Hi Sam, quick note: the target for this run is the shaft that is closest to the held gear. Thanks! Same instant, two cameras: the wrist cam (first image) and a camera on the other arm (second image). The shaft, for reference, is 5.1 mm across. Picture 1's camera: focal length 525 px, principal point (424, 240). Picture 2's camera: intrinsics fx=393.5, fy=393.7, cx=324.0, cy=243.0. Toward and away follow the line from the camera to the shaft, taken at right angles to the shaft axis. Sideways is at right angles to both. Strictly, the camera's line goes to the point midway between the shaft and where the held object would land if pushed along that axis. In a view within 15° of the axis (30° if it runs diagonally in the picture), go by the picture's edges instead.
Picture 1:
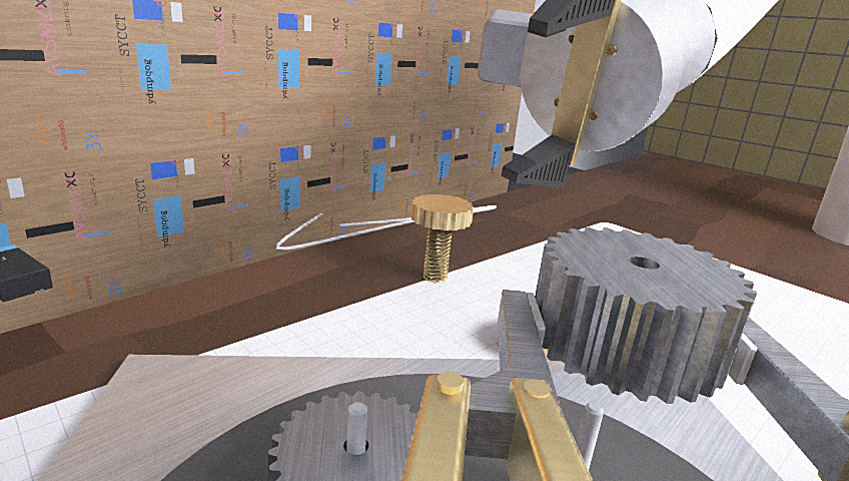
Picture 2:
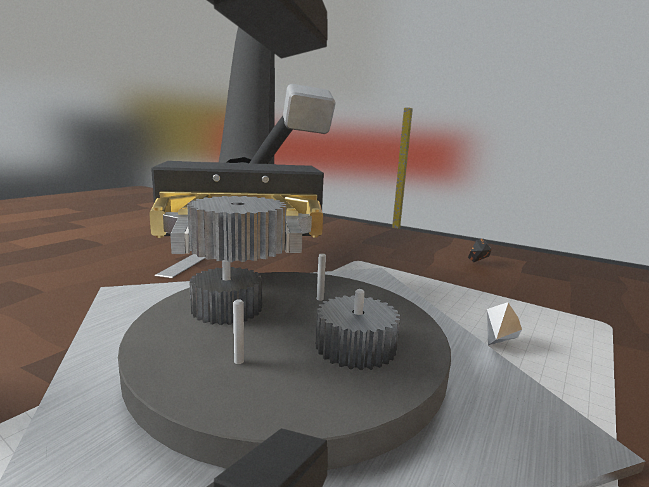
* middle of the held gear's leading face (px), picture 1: (623, 342)
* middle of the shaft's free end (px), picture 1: (595, 406)
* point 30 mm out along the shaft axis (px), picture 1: (618, 312)
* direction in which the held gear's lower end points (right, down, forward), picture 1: [-0.09, 0.92, 0.37]
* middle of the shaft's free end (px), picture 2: (238, 300)
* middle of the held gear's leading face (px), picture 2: (238, 247)
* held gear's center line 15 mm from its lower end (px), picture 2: (238, 217)
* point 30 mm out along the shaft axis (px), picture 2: (237, 242)
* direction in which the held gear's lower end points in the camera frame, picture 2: [-0.05, 0.96, 0.27]
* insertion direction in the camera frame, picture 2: [-0.05, 0.96, 0.27]
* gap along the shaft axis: 26 mm
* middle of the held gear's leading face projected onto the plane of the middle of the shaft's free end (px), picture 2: (239, 295)
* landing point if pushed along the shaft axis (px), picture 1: (601, 424)

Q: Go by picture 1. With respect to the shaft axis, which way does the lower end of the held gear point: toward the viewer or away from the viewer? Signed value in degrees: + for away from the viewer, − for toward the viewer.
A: 0

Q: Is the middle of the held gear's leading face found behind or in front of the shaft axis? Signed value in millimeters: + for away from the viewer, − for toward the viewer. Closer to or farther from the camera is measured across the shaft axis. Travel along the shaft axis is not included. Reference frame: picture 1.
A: -7

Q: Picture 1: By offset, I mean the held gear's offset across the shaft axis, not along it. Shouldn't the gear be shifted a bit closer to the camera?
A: No
